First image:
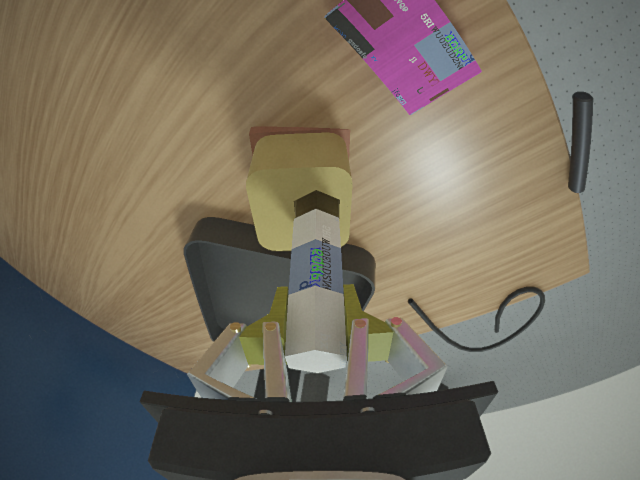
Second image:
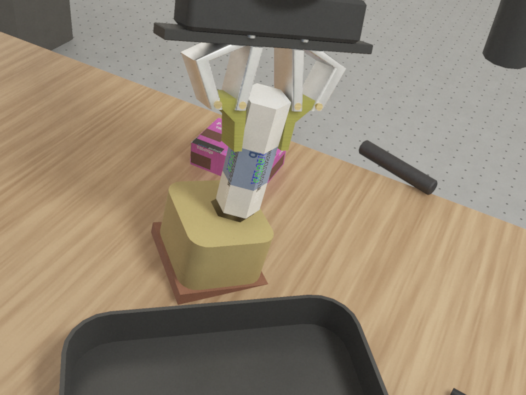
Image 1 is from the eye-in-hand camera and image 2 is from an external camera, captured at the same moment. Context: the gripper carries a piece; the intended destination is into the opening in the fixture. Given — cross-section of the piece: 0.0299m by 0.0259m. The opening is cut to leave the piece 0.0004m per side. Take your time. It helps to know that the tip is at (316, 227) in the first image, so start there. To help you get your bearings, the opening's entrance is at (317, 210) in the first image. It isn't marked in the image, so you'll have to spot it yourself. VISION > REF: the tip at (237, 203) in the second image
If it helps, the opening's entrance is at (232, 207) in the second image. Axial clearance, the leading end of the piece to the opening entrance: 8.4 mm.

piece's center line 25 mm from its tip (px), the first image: (316, 260)
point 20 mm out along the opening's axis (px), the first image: (317, 234)
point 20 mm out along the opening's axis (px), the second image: (239, 184)
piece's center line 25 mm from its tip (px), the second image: (245, 173)
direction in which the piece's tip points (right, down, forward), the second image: [-0.23, 0.78, 0.58]
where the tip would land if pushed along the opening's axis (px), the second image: (234, 213)
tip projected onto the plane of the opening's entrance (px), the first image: (316, 217)
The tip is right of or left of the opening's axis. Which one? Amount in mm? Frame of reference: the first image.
0 mm
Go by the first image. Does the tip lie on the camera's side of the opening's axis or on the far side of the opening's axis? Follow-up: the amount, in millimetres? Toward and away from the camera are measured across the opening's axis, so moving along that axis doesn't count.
6 mm to the far side
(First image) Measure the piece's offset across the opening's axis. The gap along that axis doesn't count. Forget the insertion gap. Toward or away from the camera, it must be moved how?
Toward the camera
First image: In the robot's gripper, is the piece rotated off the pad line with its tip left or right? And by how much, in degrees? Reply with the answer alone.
1° right
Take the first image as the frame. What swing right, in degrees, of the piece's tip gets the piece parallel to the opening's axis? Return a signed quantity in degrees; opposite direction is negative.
-1
